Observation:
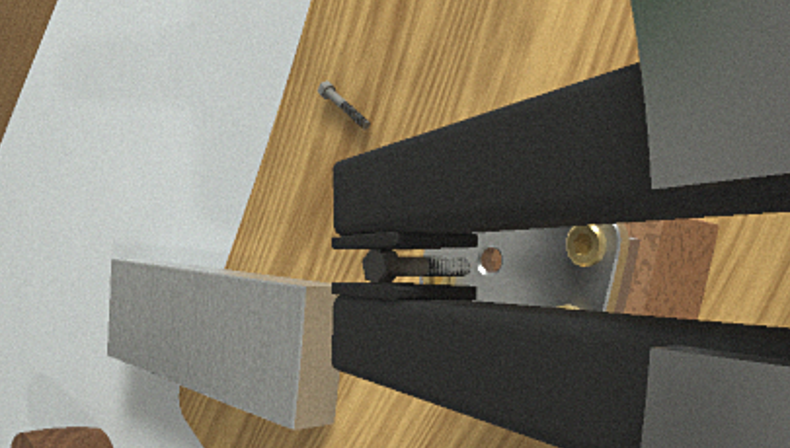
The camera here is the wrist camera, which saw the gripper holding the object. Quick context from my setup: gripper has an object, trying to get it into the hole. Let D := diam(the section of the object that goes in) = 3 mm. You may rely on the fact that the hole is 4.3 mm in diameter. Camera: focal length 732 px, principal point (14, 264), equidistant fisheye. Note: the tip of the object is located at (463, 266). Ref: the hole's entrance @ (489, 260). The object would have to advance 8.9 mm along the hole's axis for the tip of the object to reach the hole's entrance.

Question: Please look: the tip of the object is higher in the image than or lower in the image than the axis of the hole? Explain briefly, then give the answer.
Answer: Leading end at (463, 266), hole at (489, 260)
Gap along the axis ≈ 8.9 mm
Pushed straight in, it lands at (493, 266)
Its miss has a component of 6.5 px down in the image
Scale that way ≈ 6.12 px/mm
Offset = 6.5 / 6.12 = 1.1 mm
=> lower
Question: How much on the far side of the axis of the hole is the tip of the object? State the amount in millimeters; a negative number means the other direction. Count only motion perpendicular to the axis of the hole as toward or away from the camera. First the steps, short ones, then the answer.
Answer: Leading end at (463, 266), hole at (489, 260)
Gap along the axis ≈ 8.9 mm
Pushed straight in, it lands at (493, 266)
Its miss has a component of 3.6 px toward the camera
Scale that way ≈ 4.79 px/mm
Offset = 3.6 / 4.79 = 0.8 mm
=> -0.8
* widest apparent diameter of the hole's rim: 26 px
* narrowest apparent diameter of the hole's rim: 21 px
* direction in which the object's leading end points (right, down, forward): [0.94, 0.01, 0.34]
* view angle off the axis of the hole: 33°
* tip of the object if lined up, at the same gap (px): (460, 259)
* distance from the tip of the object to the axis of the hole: 1.3 mm
